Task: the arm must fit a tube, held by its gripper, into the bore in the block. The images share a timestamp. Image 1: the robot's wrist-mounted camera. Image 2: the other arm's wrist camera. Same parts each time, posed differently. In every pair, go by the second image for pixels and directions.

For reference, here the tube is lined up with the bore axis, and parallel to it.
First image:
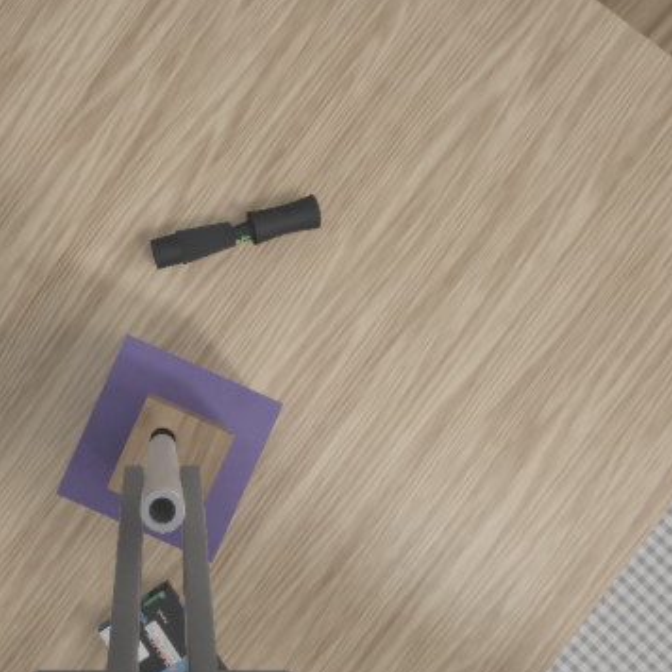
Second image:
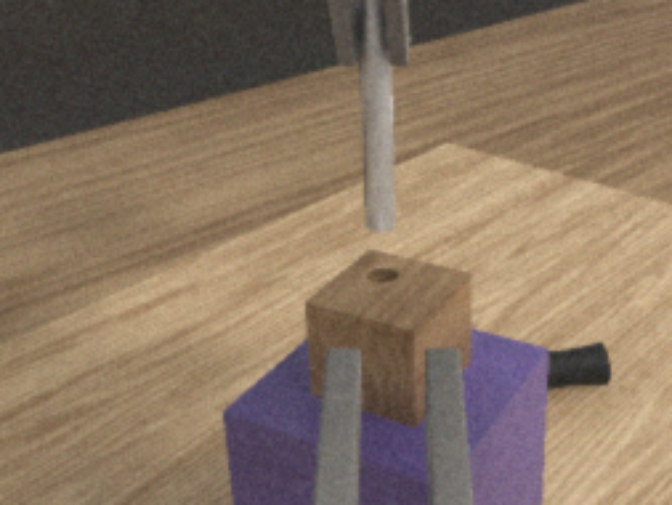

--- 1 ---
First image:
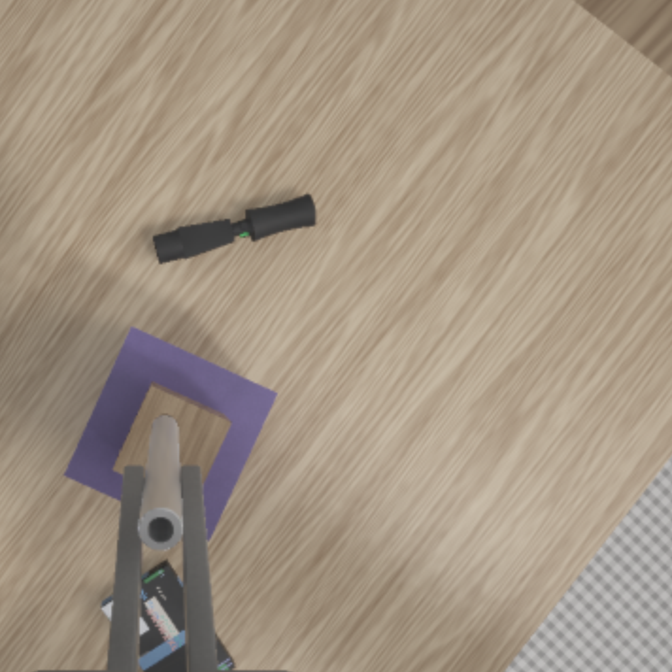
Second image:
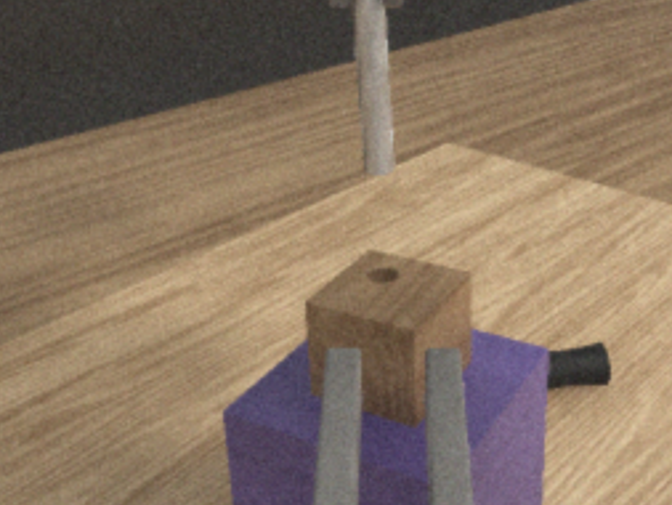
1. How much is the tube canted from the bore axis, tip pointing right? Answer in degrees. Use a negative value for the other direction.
2

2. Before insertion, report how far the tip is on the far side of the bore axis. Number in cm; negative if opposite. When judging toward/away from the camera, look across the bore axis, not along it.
0.35

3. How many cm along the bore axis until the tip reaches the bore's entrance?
2.93 cm

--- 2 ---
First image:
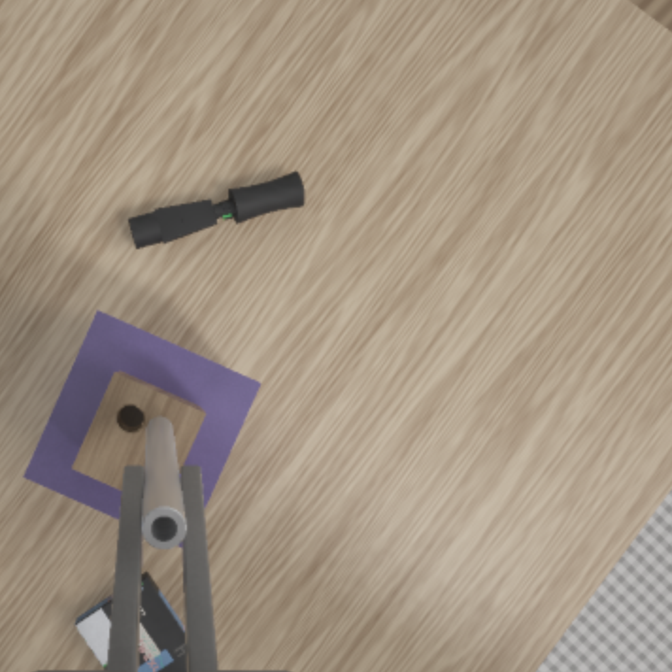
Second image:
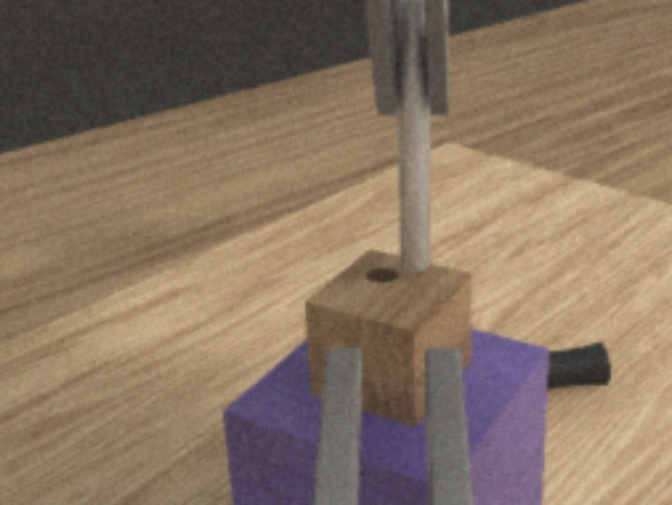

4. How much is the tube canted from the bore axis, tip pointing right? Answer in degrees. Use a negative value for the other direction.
0

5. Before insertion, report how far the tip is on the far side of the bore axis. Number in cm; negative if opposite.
-0.36

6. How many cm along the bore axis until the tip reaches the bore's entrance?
0.51 cm

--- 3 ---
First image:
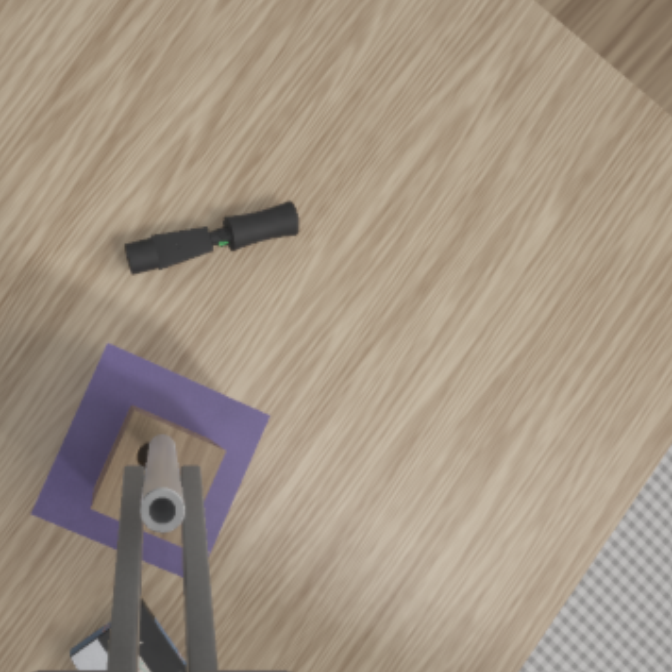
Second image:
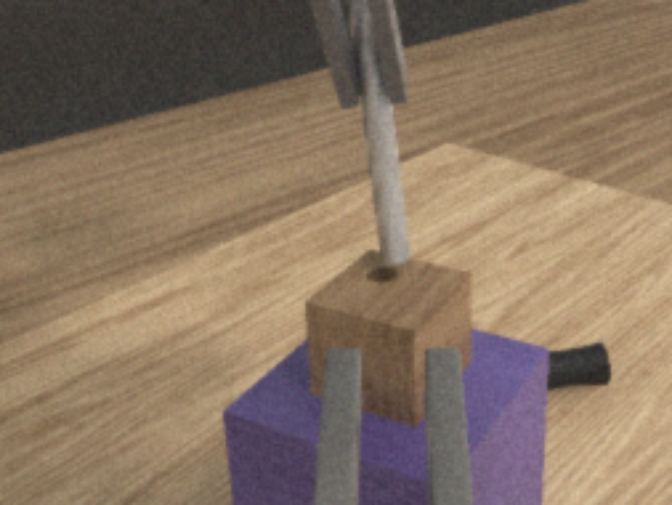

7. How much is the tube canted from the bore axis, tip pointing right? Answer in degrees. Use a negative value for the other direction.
5

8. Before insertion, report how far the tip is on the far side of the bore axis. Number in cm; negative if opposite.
0.31

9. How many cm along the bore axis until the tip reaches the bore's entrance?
0.33 cm
